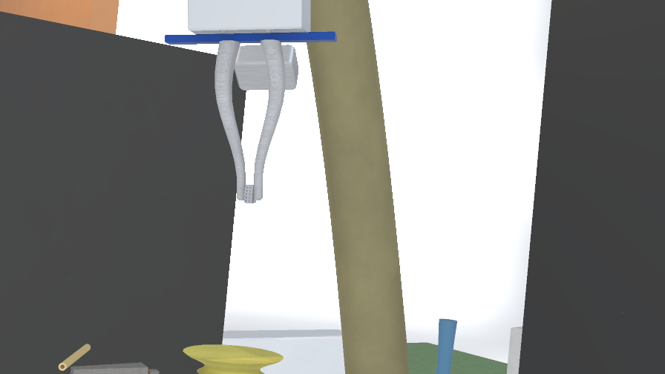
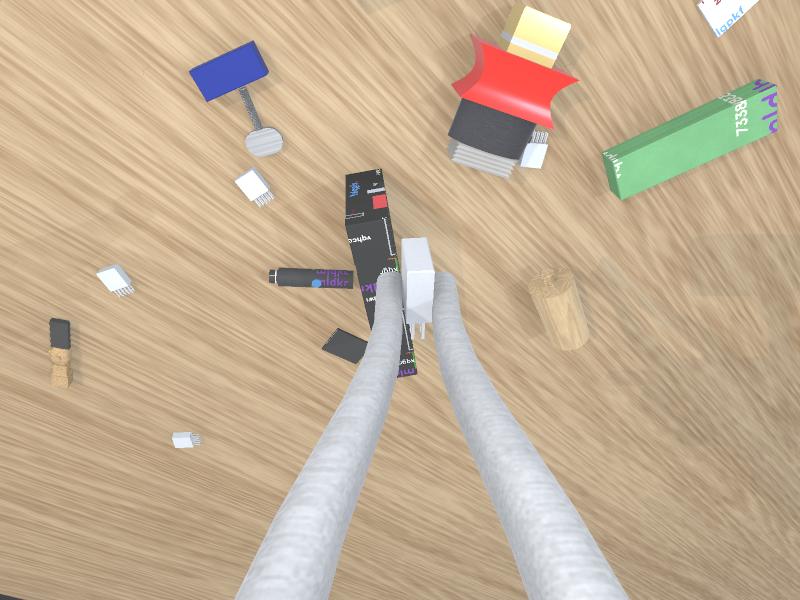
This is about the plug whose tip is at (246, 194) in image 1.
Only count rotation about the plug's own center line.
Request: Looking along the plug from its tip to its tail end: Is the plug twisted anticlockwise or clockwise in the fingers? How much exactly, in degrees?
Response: Clockwise, 5°

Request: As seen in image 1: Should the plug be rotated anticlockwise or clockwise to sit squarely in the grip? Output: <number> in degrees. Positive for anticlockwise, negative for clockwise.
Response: 5

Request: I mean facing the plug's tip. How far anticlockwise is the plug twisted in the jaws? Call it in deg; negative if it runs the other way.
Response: -5

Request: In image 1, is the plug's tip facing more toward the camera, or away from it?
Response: Toward
